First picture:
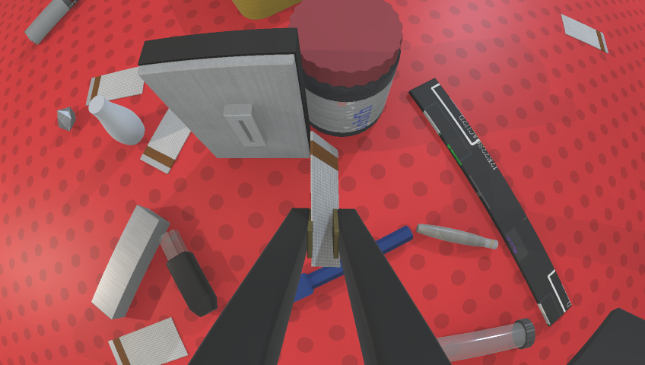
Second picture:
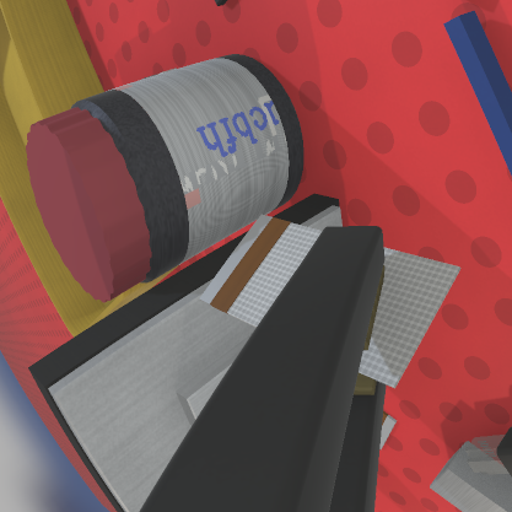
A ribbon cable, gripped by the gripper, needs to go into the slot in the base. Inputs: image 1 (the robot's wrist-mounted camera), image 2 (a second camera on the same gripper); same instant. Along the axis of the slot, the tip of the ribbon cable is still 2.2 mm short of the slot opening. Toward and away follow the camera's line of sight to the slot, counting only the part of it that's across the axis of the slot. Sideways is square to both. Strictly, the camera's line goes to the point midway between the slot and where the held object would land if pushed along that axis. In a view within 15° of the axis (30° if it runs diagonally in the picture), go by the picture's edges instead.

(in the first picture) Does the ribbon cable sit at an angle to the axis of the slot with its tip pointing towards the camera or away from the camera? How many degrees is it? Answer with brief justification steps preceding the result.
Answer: If it were straight, the ribbon cable would be seen about 69° from end-on
It's seen about 68° from end-on
Its tail end leans 69 - 68 = 1° towards the camera, so its tip points away from the camera
Answer: Away, 1°
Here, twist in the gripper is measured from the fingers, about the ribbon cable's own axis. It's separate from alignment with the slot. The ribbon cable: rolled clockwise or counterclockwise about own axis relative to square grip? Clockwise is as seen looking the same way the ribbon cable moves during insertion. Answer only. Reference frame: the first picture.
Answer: Counterclockwise
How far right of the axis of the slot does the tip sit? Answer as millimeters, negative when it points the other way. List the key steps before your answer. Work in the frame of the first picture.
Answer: Tip at (325, 141), slot at (246, 132)
Gap along the axis ≈ 2.2 mm
Pushed straight in, it lands at (325, 136)
Its miss has a component of 78.6 px right
Scale that way ≈ 2.33 px/mm
Offset = 78.6 / 2.33 = 33.7 mm
Answer: +33.7
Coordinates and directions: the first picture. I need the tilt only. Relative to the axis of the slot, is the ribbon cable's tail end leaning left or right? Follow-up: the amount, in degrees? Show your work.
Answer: Tip at (325, 141)
50 mm back along its center line: (326, 259)
If it were straight, that would be at (323, 259)
The difference has a component of 3.2 px right
At about 2.5 px/mm, that's 3.2 / 2.5 = 1.3 mm
Its tail end leans asin(1.3 / 50) = 1° that way, so its tip points left
Answer: Right, 1°
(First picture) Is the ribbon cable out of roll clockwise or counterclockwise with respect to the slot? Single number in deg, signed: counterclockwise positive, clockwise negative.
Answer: +26
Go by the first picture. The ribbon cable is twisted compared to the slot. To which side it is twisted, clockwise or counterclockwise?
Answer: Counterclockwise
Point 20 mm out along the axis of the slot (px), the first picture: (243, 177)
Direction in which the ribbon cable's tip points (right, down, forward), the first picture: [-0.01, -0.96, 0.27]
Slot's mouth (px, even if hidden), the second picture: (244, 376)
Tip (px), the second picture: (231, 256)
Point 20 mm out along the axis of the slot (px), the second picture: (301, 407)
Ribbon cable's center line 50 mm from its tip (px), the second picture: (415, 320)
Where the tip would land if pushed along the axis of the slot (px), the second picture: (225, 254)
